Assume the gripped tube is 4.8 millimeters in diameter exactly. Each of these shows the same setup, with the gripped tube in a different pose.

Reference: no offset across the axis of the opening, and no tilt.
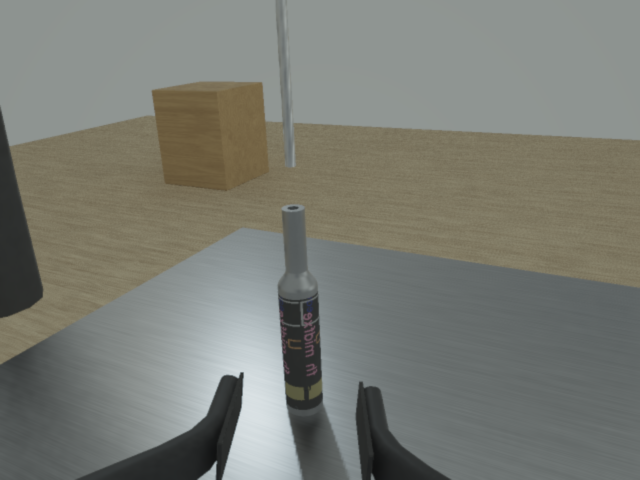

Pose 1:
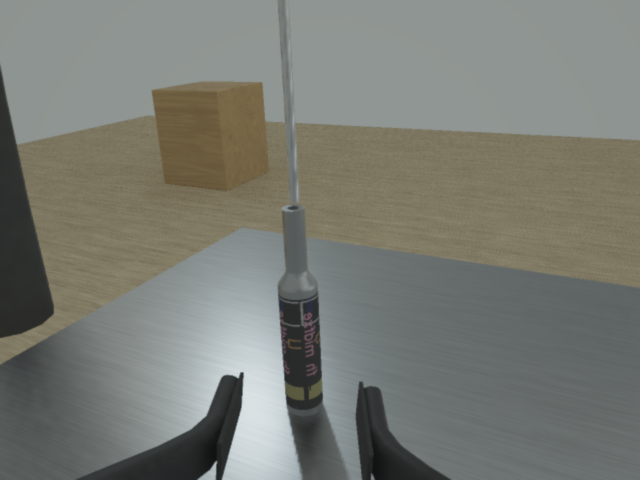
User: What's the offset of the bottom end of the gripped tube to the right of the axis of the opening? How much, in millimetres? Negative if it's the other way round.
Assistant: +1.0
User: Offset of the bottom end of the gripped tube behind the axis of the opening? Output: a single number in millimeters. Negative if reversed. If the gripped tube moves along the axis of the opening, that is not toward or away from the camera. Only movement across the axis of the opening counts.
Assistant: +8.6
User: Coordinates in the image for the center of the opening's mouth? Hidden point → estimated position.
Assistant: (293, 208)
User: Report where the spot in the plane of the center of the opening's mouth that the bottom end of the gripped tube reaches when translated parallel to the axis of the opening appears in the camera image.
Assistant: (294, 202)
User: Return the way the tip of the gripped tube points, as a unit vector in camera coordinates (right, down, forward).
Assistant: [0.04, 0.93, 0.37]
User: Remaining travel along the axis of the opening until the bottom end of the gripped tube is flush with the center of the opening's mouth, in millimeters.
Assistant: 0.4 mm

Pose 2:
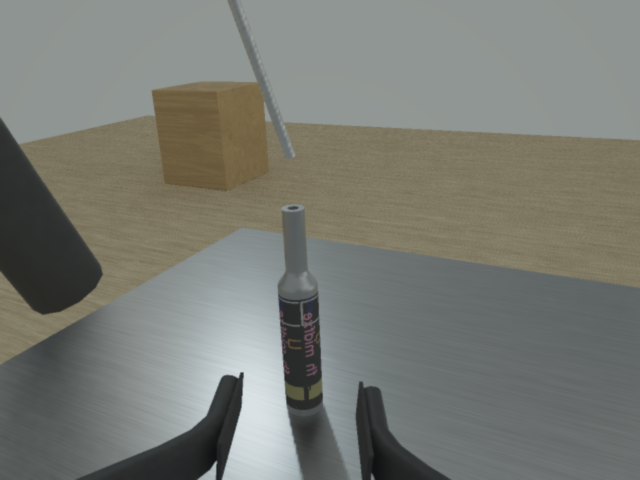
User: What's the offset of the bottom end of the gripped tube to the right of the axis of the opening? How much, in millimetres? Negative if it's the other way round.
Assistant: +0.1
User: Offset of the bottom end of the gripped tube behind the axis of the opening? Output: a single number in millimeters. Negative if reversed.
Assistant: +1.7
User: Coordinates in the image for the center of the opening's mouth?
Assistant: (293, 208)
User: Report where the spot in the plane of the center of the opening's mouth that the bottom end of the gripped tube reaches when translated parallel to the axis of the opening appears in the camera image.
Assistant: (293, 206)
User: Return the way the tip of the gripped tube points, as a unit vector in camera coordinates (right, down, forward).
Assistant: [0.28, 0.76, 0.59]
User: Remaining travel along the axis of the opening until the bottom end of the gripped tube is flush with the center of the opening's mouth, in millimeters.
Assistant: 24.0 mm

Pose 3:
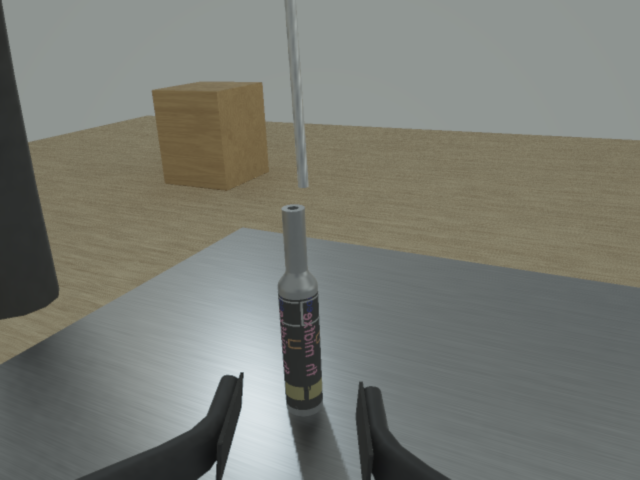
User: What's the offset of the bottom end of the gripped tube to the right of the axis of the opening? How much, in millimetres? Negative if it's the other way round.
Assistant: +5.3
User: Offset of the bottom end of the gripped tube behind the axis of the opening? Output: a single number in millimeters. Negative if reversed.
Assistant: -1.3
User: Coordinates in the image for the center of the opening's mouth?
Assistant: (293, 208)
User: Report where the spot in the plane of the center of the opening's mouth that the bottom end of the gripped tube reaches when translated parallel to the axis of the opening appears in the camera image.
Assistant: (304, 208)
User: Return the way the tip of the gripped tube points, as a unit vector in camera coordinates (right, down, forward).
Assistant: [0.06, 0.93, 0.36]
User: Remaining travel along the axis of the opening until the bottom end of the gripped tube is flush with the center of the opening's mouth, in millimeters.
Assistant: 10.3 mm

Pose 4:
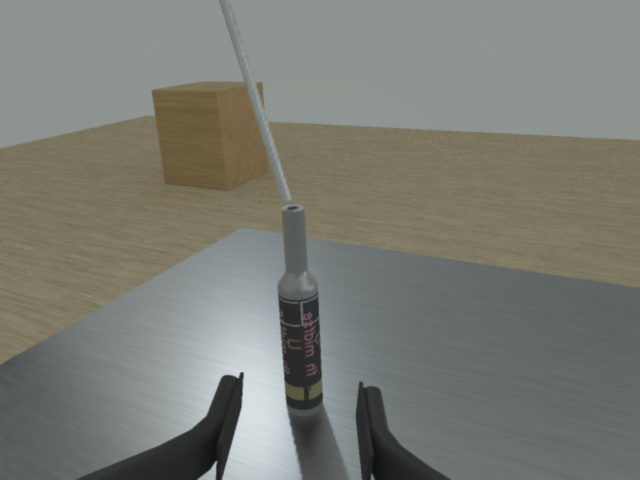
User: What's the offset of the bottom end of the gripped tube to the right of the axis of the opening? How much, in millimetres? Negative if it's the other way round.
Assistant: -2.5
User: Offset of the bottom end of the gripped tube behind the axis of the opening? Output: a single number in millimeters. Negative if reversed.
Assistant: +1.6
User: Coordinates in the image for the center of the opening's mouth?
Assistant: (293, 208)
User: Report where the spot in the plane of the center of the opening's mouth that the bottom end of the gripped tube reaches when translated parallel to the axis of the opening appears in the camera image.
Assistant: (287, 207)
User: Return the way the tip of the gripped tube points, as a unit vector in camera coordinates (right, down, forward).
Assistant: [0.30, 0.95, 0.08]
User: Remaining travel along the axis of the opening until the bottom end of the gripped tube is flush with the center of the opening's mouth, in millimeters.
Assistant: 3.2 mm

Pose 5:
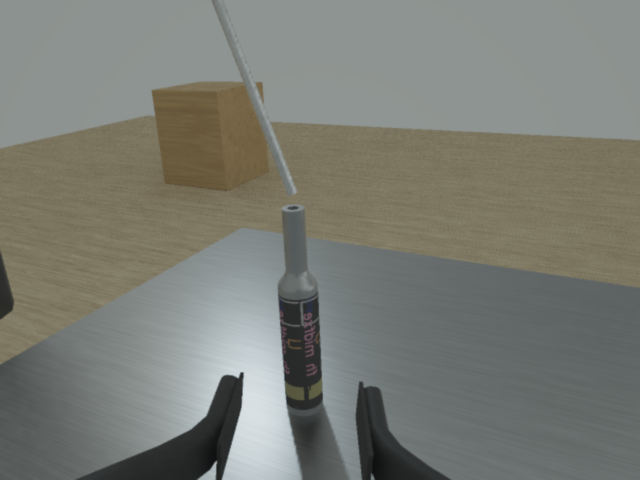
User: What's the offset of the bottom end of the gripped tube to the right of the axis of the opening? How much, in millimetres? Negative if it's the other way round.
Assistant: +0.2
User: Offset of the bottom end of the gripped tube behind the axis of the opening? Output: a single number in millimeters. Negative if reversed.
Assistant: +1.2
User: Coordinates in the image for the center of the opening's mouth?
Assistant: (293, 208)
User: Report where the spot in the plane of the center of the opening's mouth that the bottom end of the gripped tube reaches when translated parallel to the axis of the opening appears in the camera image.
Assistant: (293, 207)
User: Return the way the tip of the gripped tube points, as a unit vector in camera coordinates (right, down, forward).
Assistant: [0.35, 0.91, 0.22]
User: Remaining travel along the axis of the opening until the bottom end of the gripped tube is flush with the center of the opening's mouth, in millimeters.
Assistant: 6.4 mm

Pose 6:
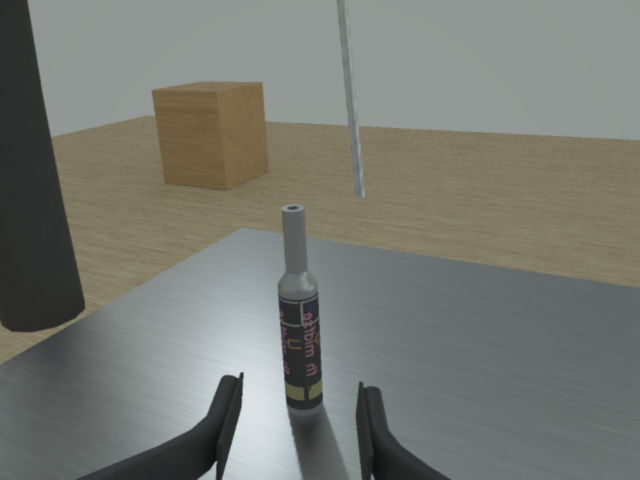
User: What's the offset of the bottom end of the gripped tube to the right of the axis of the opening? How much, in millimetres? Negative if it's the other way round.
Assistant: +31.9
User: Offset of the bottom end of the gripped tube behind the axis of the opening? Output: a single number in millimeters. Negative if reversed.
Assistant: +13.3
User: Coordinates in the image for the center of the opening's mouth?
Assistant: (293, 208)
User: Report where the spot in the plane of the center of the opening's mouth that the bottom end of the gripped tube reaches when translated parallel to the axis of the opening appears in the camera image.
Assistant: (360, 197)
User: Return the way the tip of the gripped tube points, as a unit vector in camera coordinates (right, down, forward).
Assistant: [0.11, 0.94, 0.33]
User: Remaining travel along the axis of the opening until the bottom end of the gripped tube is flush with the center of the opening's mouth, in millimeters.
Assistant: 0.3 mm

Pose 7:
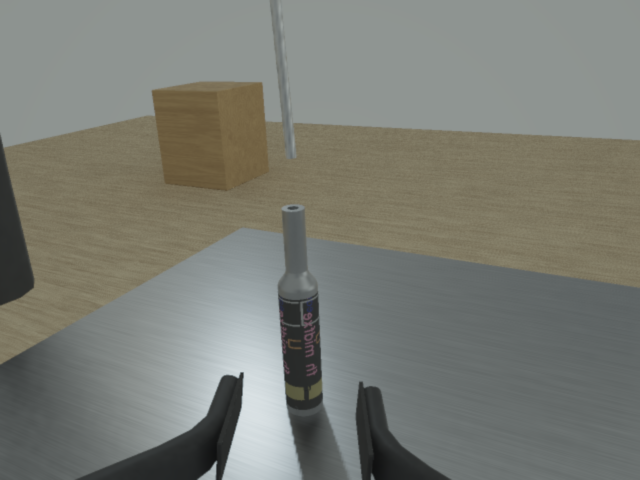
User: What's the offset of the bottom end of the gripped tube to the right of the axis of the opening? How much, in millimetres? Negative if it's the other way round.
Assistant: +0.5
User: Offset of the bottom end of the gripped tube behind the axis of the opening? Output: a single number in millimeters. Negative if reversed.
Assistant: +0.9
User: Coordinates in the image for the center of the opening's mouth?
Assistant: (293, 208)
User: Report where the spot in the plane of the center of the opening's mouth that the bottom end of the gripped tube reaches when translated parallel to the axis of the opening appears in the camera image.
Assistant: (294, 207)
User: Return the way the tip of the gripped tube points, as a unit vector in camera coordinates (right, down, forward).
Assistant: [0.08, 0.93, 0.35]
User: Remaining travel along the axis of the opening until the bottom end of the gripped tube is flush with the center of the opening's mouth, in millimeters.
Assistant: 23.4 mm
